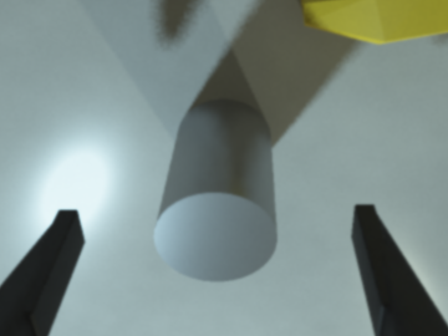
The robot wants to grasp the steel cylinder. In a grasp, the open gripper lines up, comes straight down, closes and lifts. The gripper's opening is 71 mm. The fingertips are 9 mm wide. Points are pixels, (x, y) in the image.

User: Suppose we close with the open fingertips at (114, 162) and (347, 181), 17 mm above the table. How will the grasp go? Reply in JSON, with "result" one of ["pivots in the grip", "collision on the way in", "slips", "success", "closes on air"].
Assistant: {"result": "success"}
